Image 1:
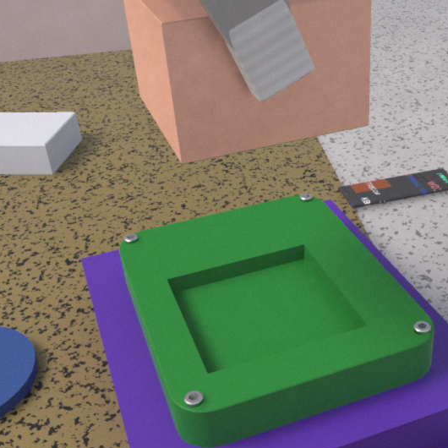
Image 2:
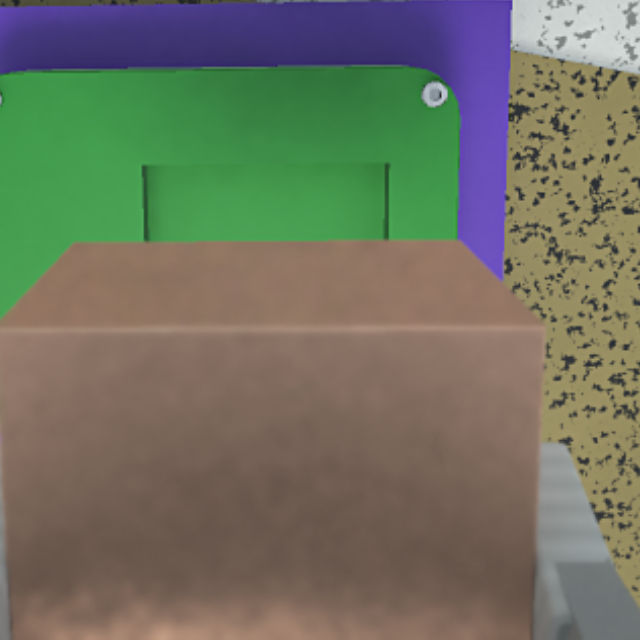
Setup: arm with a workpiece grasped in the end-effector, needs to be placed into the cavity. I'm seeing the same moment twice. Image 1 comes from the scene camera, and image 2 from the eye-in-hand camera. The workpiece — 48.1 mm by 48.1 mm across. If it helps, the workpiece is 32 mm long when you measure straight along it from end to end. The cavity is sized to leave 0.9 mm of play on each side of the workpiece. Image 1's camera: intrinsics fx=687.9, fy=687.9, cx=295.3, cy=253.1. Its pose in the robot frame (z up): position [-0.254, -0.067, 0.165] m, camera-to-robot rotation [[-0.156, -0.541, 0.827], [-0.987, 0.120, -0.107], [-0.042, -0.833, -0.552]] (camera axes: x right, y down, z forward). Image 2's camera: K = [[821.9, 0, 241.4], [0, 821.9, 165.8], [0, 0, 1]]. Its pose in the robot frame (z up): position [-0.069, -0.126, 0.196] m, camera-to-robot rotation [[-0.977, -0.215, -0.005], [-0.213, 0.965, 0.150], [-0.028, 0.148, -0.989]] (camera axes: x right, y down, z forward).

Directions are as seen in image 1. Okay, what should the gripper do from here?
It's lined up and straight, so slide it straight in.
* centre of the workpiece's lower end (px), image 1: (247, 110)
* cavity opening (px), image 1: (261, 301)
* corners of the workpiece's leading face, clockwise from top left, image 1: (140, 97), (296, 69), (368, 126), (181, 164)
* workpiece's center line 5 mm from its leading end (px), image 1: (245, 92)
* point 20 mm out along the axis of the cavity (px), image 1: (257, 248)
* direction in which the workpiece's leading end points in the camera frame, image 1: [0.04, 0.83, 0.55]
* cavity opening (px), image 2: (266, 283)
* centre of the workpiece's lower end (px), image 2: (267, 421)
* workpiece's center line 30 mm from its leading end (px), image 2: (268, 568)
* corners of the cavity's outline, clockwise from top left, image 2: (141, 165), (389, 162), (386, 398), (149, 398)
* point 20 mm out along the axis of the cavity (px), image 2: (266, 315)
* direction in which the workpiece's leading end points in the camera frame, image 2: [0.03, -0.15, 0.99]
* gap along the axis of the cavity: 63.9 mm
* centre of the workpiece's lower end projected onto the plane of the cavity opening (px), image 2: (266, 280)
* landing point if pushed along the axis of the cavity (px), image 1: (263, 300)
